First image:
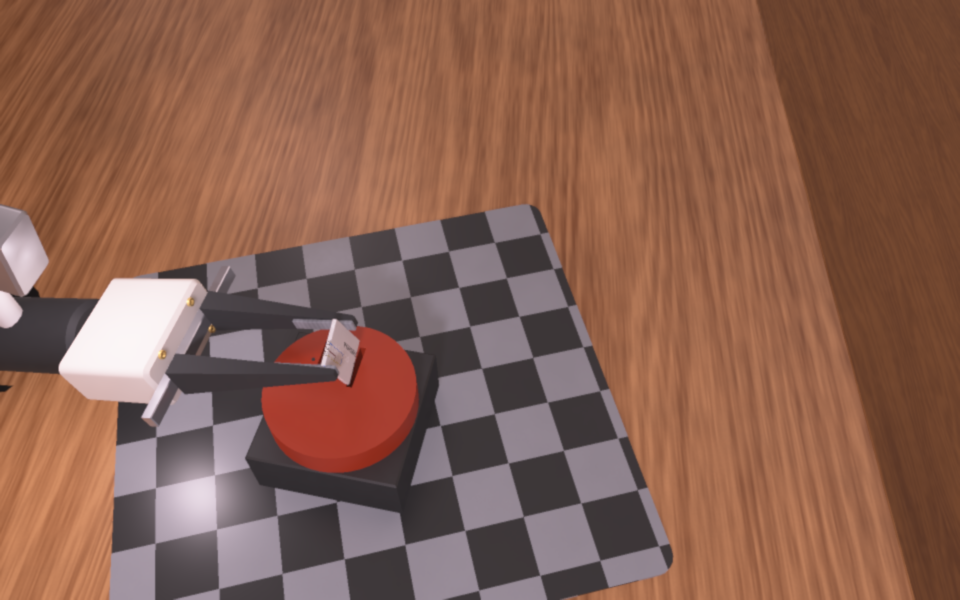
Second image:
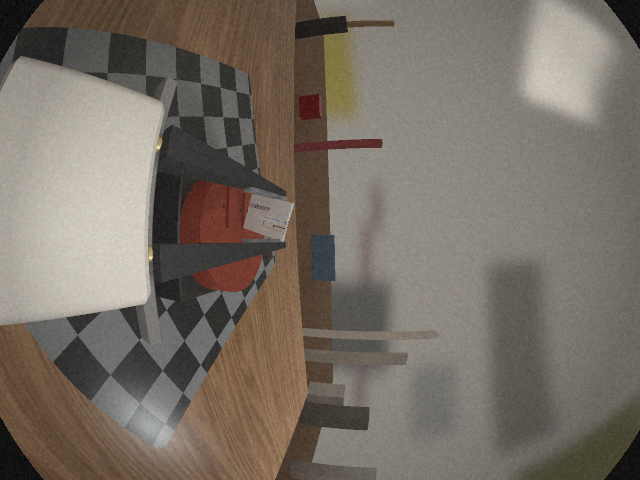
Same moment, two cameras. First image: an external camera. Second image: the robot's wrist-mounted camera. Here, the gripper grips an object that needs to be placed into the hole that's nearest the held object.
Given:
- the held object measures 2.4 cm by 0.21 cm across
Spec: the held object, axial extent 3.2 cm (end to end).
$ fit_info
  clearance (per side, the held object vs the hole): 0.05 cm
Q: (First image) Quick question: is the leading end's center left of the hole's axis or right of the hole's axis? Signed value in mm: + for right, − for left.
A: -1.2

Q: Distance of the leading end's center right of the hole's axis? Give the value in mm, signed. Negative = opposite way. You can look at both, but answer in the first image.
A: -1.2

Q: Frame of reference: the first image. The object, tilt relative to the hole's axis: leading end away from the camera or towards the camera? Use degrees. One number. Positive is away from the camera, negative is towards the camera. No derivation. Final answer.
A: 10

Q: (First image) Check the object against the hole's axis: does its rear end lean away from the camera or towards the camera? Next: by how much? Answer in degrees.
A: 10° towards

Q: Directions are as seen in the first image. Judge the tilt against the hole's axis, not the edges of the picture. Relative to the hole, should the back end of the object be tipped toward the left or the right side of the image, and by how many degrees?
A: Toward the right side, 15 degrees
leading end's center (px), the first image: (352, 362)
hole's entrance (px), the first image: (356, 366)
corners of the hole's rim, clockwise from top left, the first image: (360, 347), (366, 348), (351, 387), (346, 386)
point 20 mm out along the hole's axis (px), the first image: (350, 345)
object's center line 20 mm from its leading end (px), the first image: (338, 350)
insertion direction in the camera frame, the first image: [0.02, 0.61, 0.80]
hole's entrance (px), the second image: (243, 210)
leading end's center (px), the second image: (248, 210)
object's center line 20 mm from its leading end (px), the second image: (272, 217)
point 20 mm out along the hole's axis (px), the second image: (269, 209)
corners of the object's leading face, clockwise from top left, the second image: (252, 192), (253, 193), (244, 228), (242, 227)
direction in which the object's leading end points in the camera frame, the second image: [-0.91, -0.28, 0.32]
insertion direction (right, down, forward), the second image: [-0.98, 0.00, 0.18]
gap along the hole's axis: 4.6 mm
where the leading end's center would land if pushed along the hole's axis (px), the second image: (242, 210)
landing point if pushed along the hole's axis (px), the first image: (353, 367)
